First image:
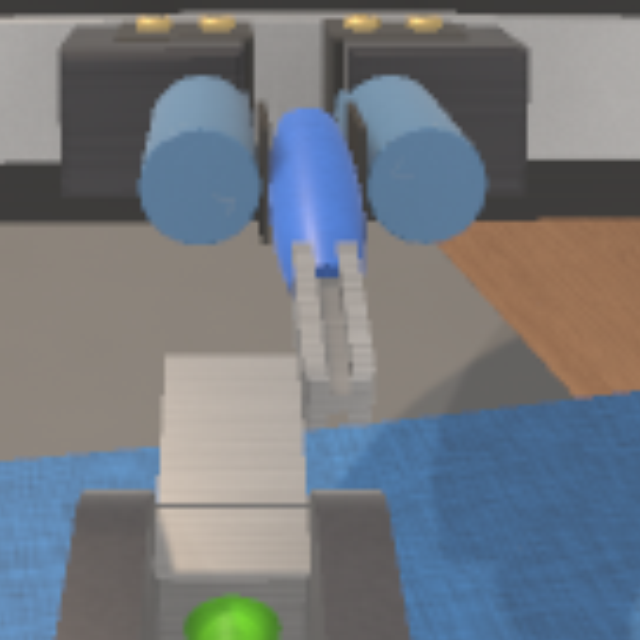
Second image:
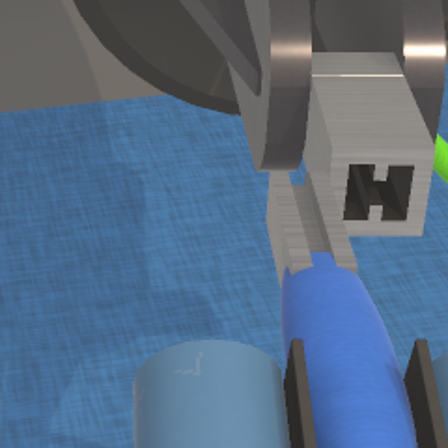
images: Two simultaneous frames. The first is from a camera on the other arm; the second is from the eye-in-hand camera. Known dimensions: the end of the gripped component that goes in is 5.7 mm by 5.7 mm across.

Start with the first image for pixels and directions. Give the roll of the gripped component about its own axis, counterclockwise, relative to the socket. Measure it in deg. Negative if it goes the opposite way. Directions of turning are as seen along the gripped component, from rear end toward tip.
0
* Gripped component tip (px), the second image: (294, 192)
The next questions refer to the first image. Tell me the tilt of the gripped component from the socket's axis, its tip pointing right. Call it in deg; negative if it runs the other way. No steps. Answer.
1
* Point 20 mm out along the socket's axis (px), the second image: (415, 304)
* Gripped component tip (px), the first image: (338, 404)
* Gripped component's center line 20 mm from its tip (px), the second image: (323, 299)
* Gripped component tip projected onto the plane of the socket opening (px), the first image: (339, 406)
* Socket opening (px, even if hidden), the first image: (232, 408)
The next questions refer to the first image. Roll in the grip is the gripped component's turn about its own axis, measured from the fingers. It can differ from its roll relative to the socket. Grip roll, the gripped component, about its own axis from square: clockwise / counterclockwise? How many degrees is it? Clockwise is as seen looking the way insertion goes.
0°
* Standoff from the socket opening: 0.2 mm
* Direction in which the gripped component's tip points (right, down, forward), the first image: [0.03, 0.54, -0.84]
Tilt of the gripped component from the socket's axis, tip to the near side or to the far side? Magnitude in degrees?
1° to the far side
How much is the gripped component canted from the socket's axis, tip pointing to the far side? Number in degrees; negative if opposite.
1
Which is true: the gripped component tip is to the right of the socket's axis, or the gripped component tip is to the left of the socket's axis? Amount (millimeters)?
8.5 mm right
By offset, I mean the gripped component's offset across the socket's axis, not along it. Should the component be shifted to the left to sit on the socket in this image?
Yes
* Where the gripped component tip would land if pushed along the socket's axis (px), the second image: (294, 191)
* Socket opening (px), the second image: (378, 193)
